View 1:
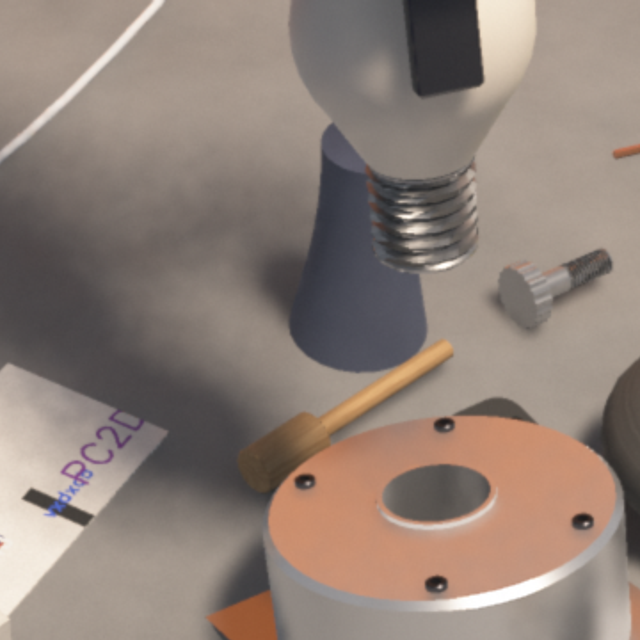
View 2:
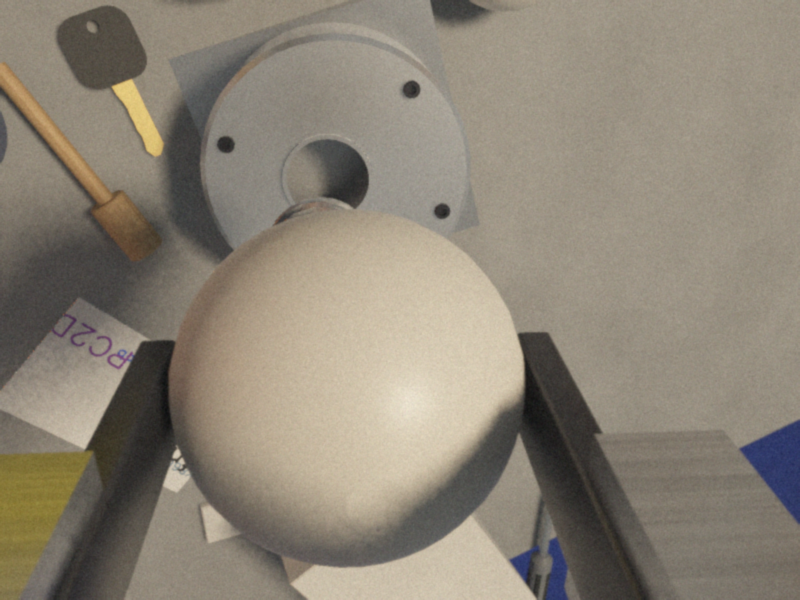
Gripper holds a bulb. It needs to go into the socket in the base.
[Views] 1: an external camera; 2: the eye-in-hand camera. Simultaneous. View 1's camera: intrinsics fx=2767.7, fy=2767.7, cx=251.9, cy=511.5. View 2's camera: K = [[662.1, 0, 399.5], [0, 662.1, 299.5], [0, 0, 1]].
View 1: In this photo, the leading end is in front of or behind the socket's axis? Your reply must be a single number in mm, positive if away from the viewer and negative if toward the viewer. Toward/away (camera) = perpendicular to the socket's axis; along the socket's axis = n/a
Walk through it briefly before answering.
View 1: leading end at (425, 247), socket at (436, 492)
View 2: leading end at (319, 246), socket at (328, 180)
Let g be the gap along the axis, d the offset away from view 1's camera, and s the offset to the right in view 1
s ≈ 3.4 mm
In view 1 it looks 58.1 mm out along the axis: 0.85 g + 0.52 d = 58.1
In view 2 it looks -2.3 mm across the axis (right is positive): -0.97 d + 0.23 s = -2.3
Solving: g = 66.4 mm, d = 3.2 mm
Answer: 3.2
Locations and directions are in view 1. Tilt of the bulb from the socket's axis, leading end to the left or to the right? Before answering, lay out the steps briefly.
Leading end at (425, 247)
30 mm back along its center line: (418, 136)
If it were straight, that would be at (414, 131)
The difference has a component of 4.3 px to the right
At about 4.33 px/mm, that's 4.3 / 4.33 = 1.0 mm
Its rear end leans asin(1.0 / 30) = 2° that way, so its leading end points to the left
Answer: left
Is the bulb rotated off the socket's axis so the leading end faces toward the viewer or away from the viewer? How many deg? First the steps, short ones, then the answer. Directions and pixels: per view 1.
Leading end at (425, 247)
30 mm back along its center line: (418, 136)
If it were straight, that would be at (414, 131)
The difference has a component of 4.5 px toward the viewer
At about 1.78 px/mm, that's 4.5 / 1.78 = 2.5 mm
Its rear end leans asin(2.5 / 30) = 5° that way, so its leading end points away from the viewer
Answer: 5° away
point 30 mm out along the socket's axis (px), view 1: (425, 387)
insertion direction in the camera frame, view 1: [0.12, 0.85, 0.52]
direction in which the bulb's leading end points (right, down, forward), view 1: [0.09, 0.80, 0.59]
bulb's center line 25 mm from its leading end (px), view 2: (330, 291)
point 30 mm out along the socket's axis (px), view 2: (328, 211)
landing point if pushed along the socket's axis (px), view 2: (321, 168)
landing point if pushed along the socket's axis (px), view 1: (449, 484)
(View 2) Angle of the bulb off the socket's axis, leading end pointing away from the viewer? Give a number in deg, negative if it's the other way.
1
